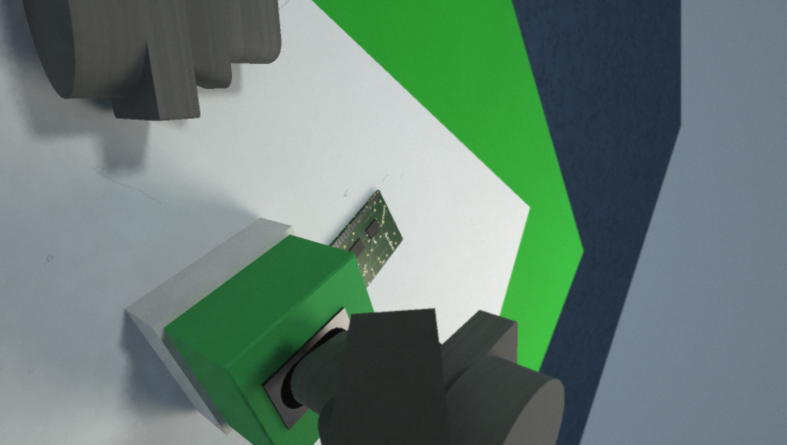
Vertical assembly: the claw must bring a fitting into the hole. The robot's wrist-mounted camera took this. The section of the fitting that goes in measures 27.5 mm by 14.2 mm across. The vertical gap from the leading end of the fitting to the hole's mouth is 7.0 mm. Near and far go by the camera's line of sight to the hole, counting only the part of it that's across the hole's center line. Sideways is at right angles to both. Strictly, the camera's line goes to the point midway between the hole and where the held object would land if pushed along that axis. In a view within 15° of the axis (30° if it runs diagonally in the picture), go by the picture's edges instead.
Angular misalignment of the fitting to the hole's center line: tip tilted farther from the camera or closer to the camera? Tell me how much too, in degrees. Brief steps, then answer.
If it were straight, the fitting would be seen about 50° from end-on
It's seen about 50° from end-on
Its rear end leans 50 - 50 = 0°
=> 0°
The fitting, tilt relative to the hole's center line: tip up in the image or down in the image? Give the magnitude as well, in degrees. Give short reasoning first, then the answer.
Tip at (326, 363)
50 mm back along its center line: (475, 440)
If it were straight, that would be at (475, 440)
The difference has a component of 0.0 px up in the image
At about 4.69 px/mm, that's 0.0 / 4.69 = 0.0 mm
Its rear end leans asin(0.0 / 50) = 0° that way
=> 0°
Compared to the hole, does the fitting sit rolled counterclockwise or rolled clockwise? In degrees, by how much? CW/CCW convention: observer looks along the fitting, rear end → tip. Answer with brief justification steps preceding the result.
Across its tip, its midline runs from (291, 389) to (356, 340)
Matched to the hole, that would run from (294, 396) to (354, 333)
So it's rolled about 13° clockwise
=> clockwise, 13°
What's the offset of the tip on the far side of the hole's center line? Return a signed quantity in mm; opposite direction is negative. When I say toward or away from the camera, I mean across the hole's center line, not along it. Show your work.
Tip at (326, 363), hole at (317, 366)
Gap along the axis ≈ 7.0 mm
Pushed straight in, it lands at (310, 355)
Its miss has a component of 11.9 px closer to the camera
Scale that way ≈ 2.16 px/mm
Offset = 11.9 / 2.16 = 5.5 mm
=> -5.5
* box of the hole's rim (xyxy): [280, 327, 349, 409]
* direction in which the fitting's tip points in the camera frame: [-0.78, -0.16, 0.61]
